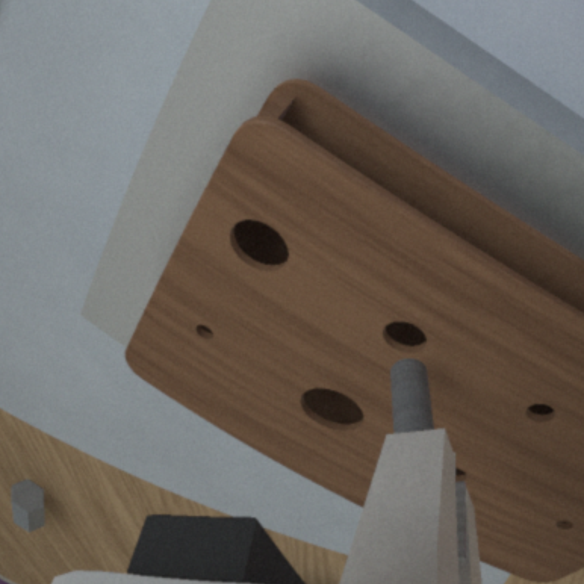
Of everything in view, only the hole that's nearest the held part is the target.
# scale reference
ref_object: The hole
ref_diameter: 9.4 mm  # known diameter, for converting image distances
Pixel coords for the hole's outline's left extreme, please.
(383, 330)

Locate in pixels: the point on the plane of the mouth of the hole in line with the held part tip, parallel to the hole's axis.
(416, 346)

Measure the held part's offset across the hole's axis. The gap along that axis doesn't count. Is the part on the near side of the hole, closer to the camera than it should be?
No

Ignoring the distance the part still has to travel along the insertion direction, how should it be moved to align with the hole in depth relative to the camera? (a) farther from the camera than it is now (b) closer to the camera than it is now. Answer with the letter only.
b

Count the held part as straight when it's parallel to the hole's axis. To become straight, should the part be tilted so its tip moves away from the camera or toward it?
It should be tilted so its tip moves toward the camera.

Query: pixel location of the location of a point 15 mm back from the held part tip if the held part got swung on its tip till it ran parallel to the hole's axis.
(390, 428)

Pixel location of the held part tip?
(408, 371)

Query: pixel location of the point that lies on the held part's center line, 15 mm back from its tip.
(413, 424)

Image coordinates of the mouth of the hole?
(404, 337)

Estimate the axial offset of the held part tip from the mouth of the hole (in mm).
7.4 mm

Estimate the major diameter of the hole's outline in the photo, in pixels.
45 px

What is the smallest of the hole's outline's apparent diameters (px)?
30 px
